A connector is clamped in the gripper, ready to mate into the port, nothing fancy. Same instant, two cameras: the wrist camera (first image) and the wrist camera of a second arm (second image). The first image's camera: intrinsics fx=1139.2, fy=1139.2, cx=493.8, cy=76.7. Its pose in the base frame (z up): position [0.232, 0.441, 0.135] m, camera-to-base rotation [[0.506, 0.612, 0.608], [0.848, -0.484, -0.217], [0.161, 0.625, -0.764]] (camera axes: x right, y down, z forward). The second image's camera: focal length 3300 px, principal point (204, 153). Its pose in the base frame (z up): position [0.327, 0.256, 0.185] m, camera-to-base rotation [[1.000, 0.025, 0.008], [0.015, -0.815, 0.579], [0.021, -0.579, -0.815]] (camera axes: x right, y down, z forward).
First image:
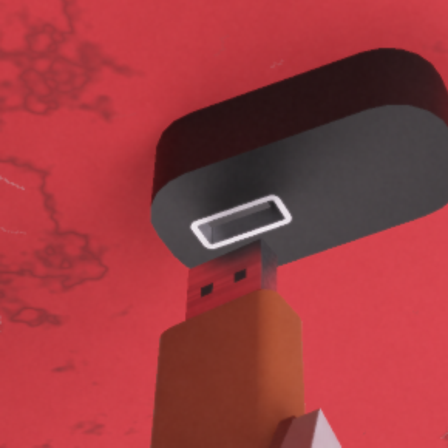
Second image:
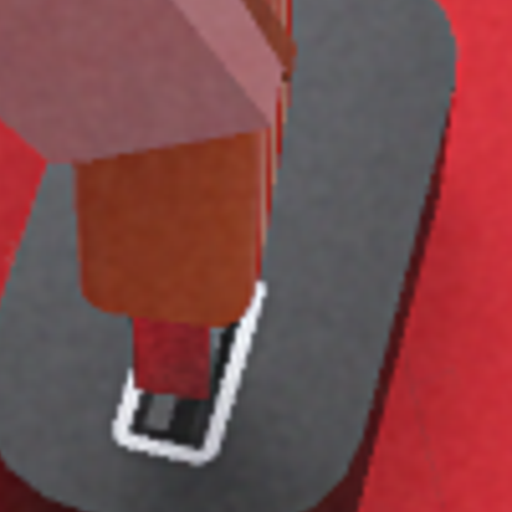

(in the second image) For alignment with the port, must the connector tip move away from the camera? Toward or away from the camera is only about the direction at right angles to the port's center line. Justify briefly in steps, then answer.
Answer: The second image: tip at (187, 311), port at (190, 359)
The first image: tip at (232, 262), port at (241, 222)
Let g be the gap along the axis, d the offset away from the second image's camera, and s the offset to the right in the second image
s ≈ -0.3 mm
In the second image it looks 2.8 mm out along the axis: 0.53 g + 0.85 d = 2.8
In the first image it looks 5.6 mm out along the axis: 0.72 g - 0.44 d + 0.54 s = 5.6
Solving: g = 7.3 mm, d = -1.2 mm
=> yes
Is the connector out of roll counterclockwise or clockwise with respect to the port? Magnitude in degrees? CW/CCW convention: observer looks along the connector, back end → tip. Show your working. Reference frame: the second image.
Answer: Across its tip, its midline runs from (149, 307) to (224, 316)
Matched to the port, that would run from (150, 303) to (224, 319)
So it's rolled about 6° counterclockwise
=> 6 deg counterclockwise
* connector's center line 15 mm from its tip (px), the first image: (230, 344)
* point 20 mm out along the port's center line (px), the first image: (240, 329)
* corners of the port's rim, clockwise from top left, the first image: (196, 225), (273, 198), (286, 219), (210, 245)
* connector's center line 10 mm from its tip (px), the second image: (186, 214)
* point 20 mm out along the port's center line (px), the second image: (196, 171)
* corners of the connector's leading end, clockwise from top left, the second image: (165, 224), (239, 233), (209, 402), (132, 392)
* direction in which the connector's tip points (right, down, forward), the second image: [0.00, 0.59, 0.81]
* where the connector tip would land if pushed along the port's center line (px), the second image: (185, 376)
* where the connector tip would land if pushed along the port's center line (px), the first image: (233, 225)
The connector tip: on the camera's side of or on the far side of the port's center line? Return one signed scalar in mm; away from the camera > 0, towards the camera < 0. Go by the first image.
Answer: 0.6
